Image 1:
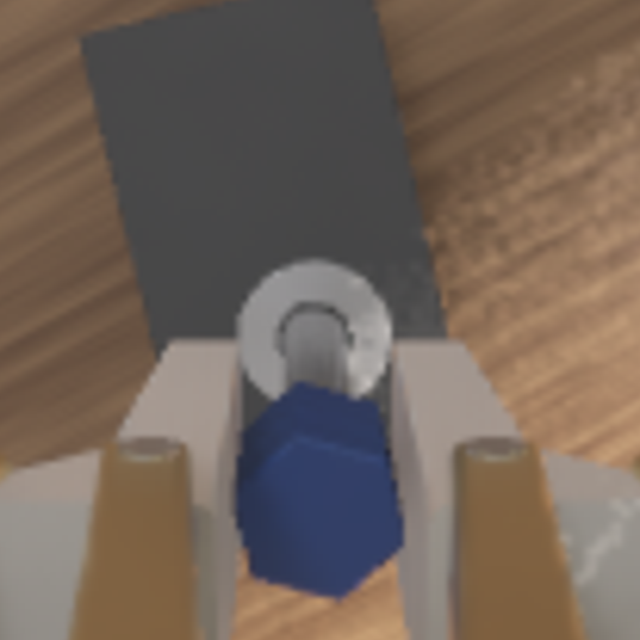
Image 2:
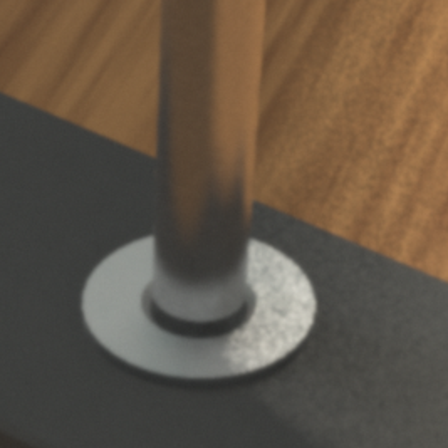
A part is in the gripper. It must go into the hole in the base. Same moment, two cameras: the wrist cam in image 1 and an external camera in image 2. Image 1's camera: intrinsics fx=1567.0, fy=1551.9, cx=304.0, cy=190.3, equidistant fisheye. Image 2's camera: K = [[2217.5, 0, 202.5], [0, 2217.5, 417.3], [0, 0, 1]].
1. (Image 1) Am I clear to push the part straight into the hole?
Yes. It's lined up and straight, so slide it straight in.
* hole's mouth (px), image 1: (314, 337)
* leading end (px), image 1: (314, 339)
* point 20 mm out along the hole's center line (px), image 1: (310, 374)
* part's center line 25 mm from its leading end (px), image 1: (315, 387)
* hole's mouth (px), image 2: (198, 301)
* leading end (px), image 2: (199, 291)
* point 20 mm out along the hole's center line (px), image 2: (202, 116)
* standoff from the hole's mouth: 1.1 mm
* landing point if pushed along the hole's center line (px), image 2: (198, 301)
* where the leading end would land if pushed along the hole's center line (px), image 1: (314, 337)
